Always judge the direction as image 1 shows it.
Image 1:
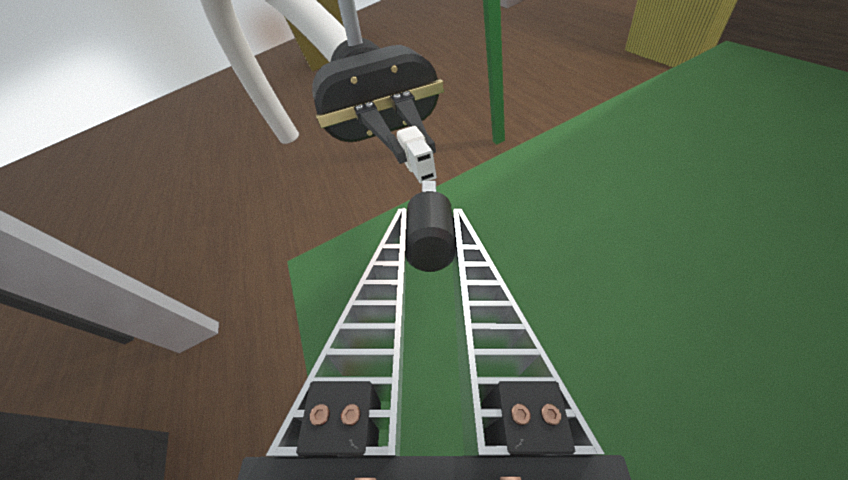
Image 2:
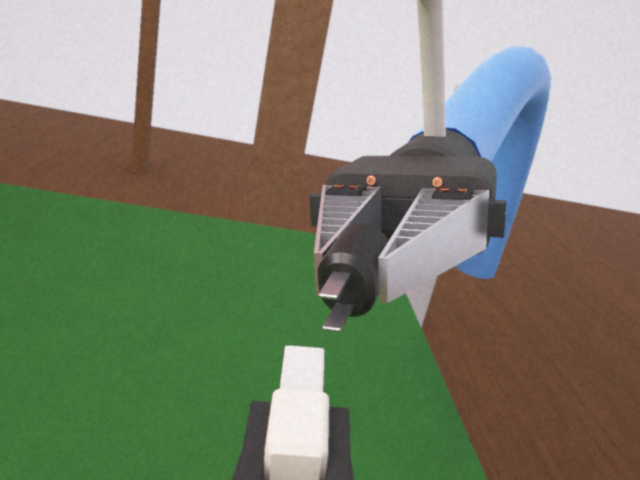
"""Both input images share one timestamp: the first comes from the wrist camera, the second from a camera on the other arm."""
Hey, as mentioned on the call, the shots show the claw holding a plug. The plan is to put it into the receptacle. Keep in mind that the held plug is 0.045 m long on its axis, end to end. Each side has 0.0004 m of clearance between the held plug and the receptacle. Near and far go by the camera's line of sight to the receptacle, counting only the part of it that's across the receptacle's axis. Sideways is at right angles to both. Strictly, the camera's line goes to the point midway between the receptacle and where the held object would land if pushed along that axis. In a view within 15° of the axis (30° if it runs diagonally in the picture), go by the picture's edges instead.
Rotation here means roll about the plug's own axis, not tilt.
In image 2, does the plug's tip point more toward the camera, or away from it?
toward
